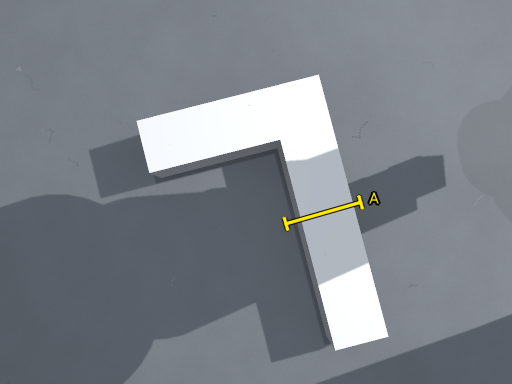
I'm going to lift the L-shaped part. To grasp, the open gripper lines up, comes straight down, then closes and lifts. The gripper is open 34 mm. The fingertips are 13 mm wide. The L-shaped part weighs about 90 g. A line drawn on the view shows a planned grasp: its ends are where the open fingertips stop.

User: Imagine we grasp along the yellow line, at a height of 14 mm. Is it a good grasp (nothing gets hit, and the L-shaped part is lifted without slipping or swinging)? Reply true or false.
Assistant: true
